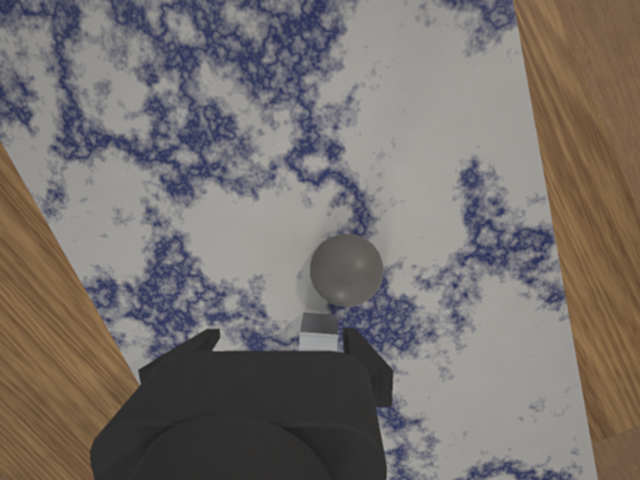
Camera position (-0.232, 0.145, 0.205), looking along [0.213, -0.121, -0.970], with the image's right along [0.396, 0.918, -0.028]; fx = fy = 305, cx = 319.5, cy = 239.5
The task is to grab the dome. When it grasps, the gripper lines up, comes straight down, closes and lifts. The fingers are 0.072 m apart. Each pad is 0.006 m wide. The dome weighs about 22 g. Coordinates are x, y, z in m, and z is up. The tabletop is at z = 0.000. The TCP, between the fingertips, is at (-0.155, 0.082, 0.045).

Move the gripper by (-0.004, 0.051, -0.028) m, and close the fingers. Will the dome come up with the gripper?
No.

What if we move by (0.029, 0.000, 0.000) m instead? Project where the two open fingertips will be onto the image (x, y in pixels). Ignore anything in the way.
(242, 372) and (360, 372)

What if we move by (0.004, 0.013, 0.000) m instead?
(243, 329) and (365, 329)

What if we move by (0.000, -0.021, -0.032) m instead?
(209, 318) and (312, 318)

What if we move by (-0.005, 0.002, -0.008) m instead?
(223, 317) and (341, 317)

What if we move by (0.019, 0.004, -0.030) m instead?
(252, 330) and (355, 329)

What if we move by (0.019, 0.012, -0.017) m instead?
(259, 336) and (369, 336)

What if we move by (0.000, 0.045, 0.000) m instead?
(289, 306) and (415, 305)
